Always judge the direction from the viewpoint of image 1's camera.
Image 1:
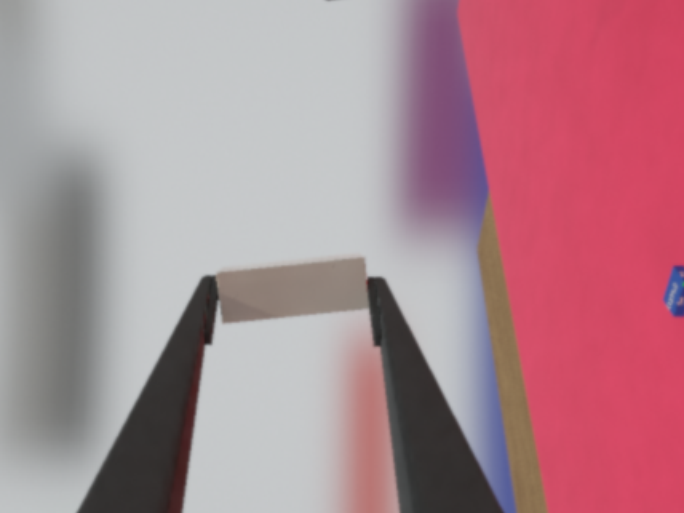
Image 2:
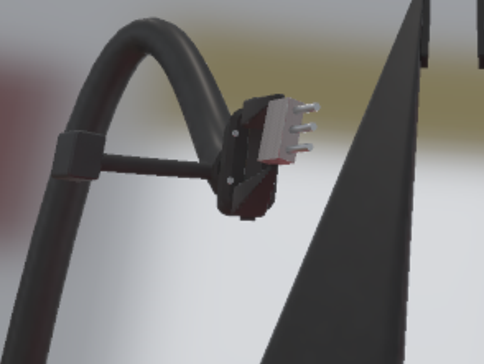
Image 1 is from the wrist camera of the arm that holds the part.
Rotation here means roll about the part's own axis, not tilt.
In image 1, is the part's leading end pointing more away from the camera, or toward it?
Away
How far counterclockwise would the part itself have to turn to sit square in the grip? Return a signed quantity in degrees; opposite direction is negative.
-7
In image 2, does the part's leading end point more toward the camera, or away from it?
Toward
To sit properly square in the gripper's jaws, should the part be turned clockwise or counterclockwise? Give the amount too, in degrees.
7° clockwise
